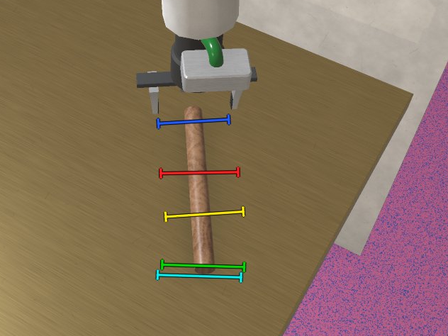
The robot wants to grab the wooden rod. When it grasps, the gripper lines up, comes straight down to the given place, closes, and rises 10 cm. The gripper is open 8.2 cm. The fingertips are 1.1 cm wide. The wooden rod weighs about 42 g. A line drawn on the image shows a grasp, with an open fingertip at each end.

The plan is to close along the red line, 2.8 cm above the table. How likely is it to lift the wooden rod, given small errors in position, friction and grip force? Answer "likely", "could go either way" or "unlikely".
unlikely
